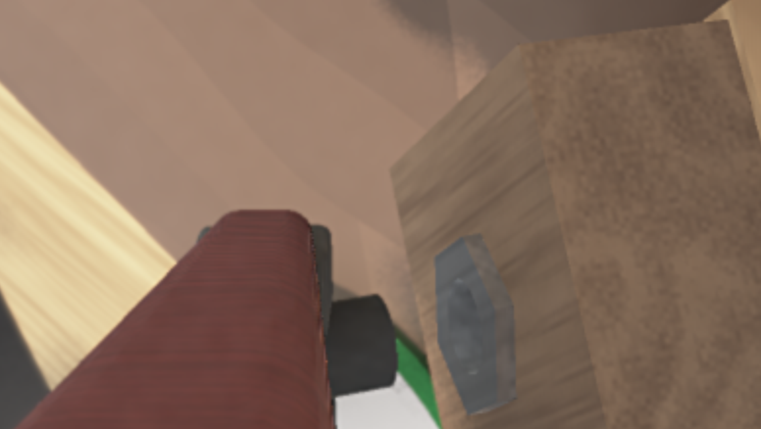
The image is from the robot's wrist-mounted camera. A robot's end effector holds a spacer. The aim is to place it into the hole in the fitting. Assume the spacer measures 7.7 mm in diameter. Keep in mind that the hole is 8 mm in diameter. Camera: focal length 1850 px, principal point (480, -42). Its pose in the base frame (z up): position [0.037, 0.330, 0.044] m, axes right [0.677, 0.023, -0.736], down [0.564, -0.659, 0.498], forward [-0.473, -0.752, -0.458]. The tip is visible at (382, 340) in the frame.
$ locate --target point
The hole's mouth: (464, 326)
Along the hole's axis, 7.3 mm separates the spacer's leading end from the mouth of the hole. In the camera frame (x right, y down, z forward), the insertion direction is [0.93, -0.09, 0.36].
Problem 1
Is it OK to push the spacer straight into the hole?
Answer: Yes. It's lined up and straight, so slide it straight in.
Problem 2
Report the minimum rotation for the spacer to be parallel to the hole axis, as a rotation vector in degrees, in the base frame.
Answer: [0, 0, 0]
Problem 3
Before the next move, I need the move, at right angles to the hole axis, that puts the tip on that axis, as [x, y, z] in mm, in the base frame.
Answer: [0.1, 0.0, 0.0]
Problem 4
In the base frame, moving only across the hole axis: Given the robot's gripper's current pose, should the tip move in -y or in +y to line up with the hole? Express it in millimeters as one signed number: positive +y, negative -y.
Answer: 0.0
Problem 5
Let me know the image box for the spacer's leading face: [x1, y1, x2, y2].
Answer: [367, 293, 398, 387]
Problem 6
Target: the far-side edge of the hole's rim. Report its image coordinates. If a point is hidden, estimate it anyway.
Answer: (449, 329)
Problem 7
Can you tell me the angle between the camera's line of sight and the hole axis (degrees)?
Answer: 71°
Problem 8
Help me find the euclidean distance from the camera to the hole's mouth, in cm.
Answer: 15.9 cm
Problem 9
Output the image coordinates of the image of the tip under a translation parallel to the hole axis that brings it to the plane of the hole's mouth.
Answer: (464, 325)
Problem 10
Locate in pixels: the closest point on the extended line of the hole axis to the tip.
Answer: (382, 341)
